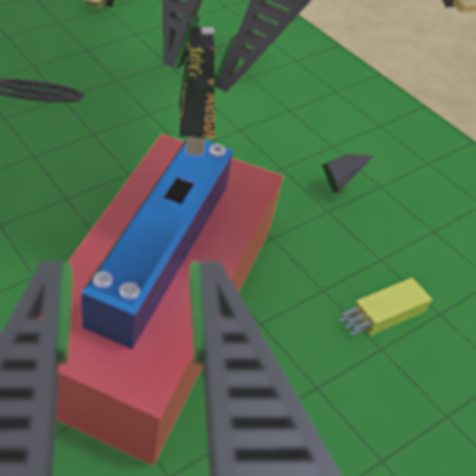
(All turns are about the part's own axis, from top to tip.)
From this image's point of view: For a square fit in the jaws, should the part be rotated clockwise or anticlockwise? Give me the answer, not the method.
clockwise
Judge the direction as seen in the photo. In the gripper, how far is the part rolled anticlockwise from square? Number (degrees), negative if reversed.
25
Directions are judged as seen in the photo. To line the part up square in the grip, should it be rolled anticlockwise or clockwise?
clockwise
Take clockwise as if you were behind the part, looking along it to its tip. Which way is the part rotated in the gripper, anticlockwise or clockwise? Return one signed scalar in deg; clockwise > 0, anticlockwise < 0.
-25
